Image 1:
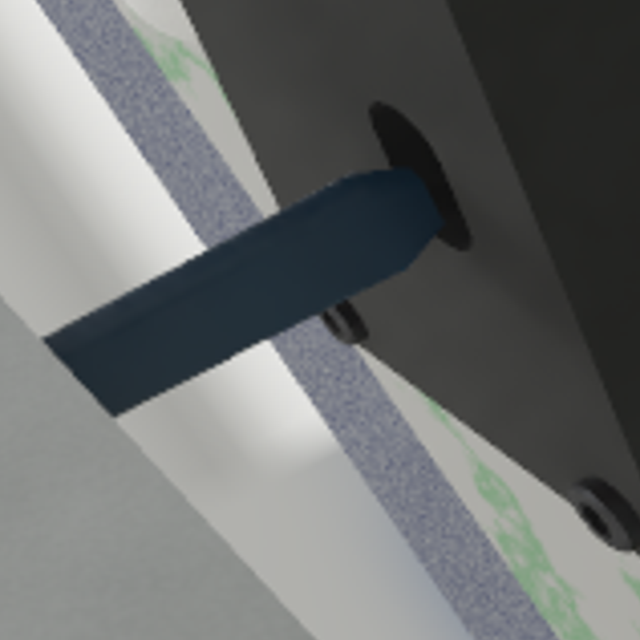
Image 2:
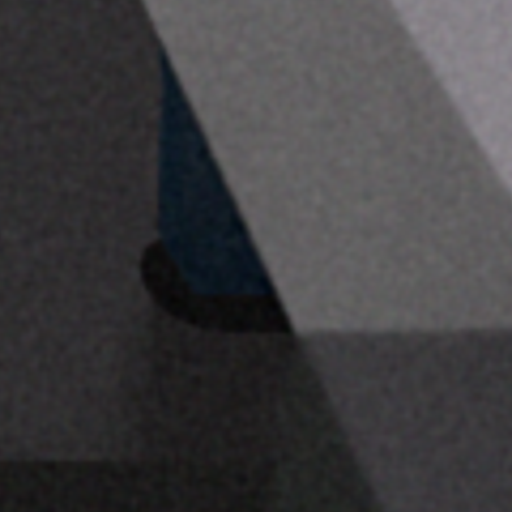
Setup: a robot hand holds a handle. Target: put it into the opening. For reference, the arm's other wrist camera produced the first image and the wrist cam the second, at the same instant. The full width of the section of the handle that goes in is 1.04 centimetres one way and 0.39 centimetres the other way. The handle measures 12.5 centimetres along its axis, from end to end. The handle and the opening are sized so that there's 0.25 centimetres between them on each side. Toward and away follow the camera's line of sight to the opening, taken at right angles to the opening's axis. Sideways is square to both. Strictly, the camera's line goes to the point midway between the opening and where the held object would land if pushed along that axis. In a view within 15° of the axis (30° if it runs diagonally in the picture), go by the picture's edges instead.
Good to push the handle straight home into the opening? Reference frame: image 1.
No. Swing the handle's back end 6° closer to the camera, pivoting on its leading end. Then slide it straight in.
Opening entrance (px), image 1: (419, 177)
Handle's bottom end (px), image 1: (425, 196)
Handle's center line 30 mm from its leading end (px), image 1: (96, 368)
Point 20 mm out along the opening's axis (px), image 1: (200, 295)
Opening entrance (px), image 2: (255, 281)
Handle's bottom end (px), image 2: (234, 282)
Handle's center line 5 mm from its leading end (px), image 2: (236, 218)
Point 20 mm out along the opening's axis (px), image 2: (291, 38)
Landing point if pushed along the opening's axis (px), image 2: (233, 287)
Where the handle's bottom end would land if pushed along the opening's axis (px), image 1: (430, 194)
